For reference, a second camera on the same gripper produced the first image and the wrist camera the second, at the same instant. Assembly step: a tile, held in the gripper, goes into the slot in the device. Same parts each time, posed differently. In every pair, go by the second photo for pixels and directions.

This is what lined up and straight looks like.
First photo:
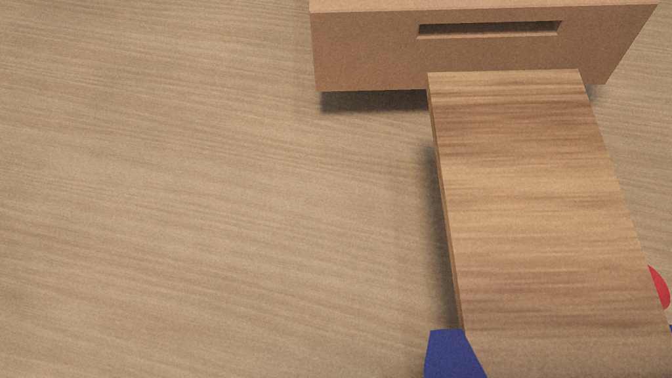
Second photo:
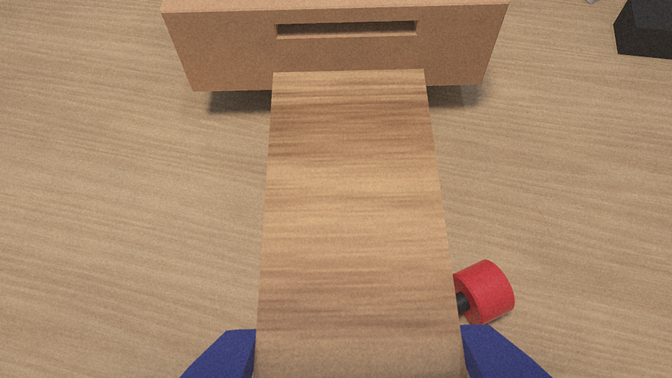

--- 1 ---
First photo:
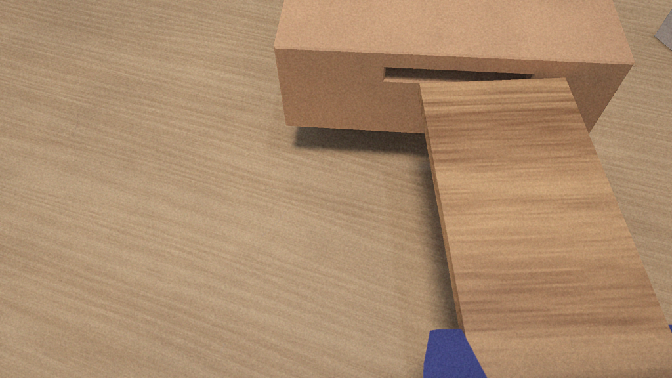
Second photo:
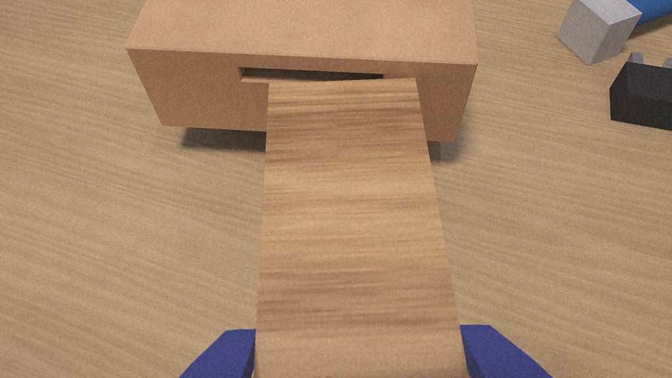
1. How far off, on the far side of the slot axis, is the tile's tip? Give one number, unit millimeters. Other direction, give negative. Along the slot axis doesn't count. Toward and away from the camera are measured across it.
-1.4

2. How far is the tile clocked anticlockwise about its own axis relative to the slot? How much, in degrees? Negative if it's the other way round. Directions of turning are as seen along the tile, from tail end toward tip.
0
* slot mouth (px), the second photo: (311, 77)

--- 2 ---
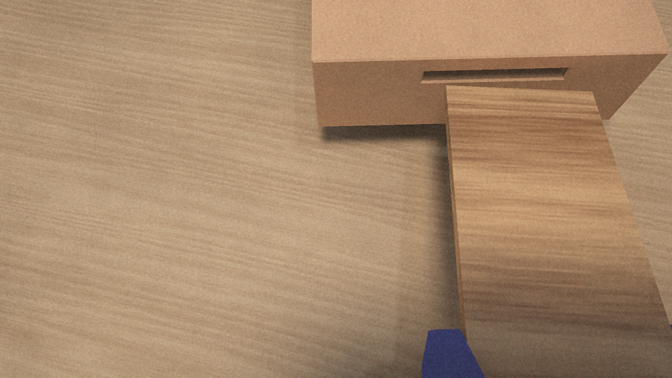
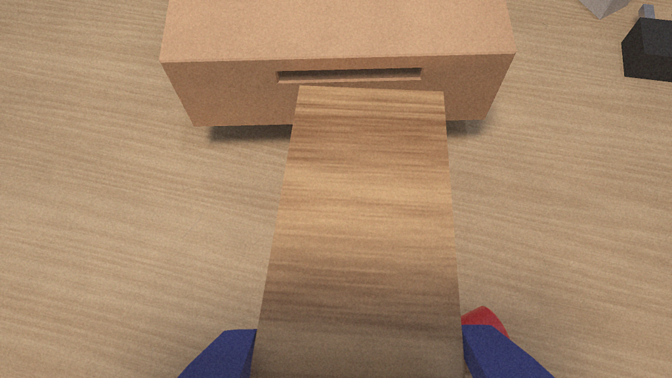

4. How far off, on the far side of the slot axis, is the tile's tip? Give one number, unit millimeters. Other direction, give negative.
+2.1

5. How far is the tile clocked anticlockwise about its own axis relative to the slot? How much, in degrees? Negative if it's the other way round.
0

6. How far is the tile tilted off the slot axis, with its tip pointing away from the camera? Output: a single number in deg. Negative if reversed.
+11
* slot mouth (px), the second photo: (349, 75)

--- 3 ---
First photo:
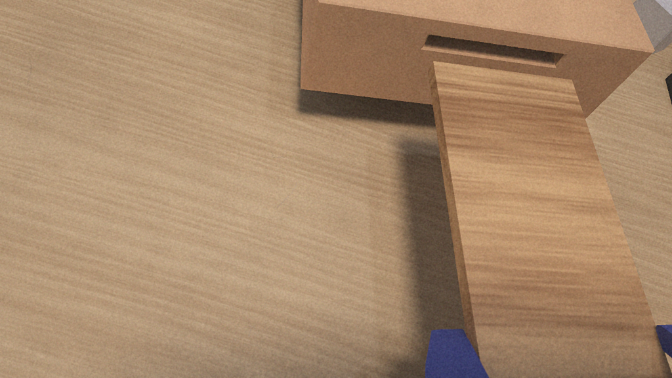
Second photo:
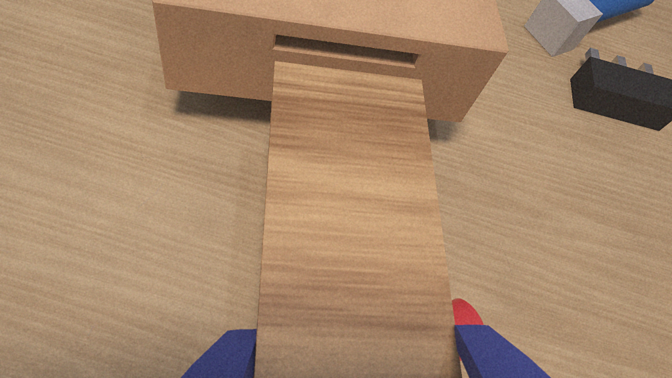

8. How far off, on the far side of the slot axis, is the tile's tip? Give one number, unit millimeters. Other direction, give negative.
0.0

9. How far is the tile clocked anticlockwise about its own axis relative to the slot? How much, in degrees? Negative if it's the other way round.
0

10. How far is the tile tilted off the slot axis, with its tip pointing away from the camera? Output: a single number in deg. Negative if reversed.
0
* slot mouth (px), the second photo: (347, 51)

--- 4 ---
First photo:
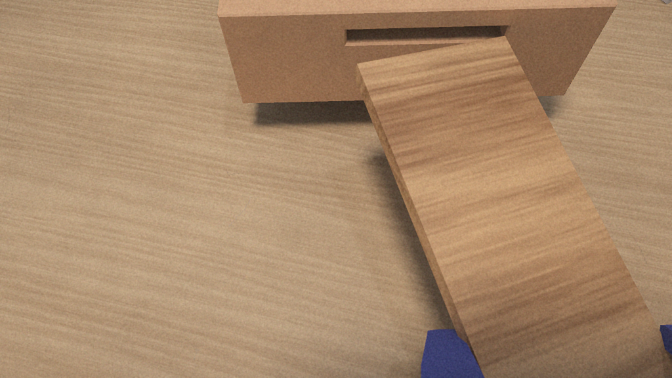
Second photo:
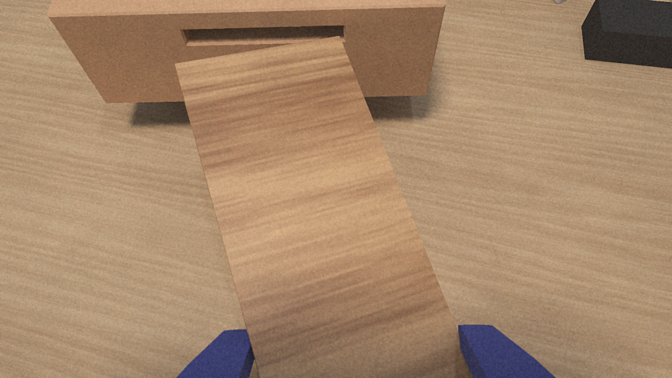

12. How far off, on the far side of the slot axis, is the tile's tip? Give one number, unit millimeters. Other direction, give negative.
-2.3

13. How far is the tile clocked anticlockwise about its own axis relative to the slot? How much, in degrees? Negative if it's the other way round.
-10

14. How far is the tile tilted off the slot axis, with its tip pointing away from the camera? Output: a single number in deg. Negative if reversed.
-8
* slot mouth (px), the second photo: (264, 35)

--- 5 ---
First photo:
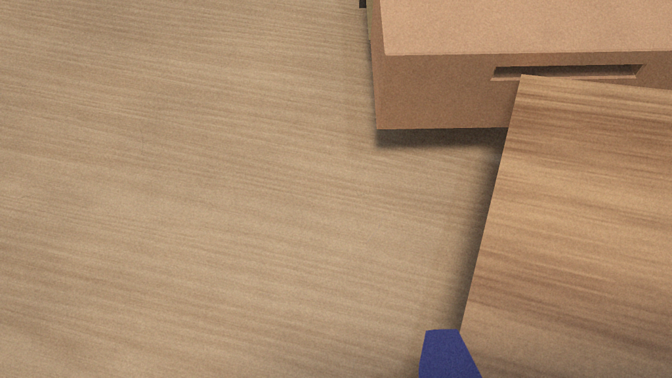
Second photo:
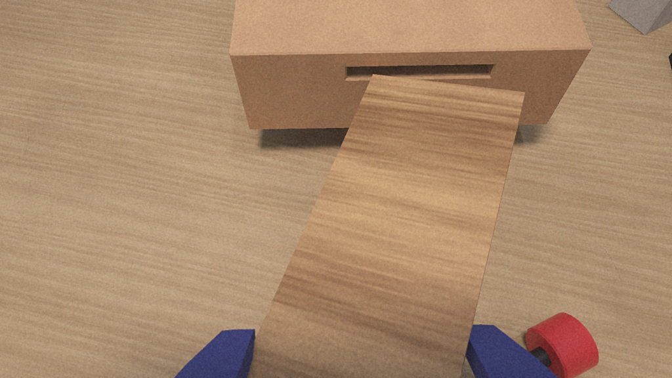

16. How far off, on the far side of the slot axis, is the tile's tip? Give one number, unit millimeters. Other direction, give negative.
-0.7

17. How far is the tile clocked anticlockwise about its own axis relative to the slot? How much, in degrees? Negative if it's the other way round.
+11

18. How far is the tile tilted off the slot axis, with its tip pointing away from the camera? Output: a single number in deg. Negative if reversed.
+6
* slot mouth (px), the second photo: (419, 72)
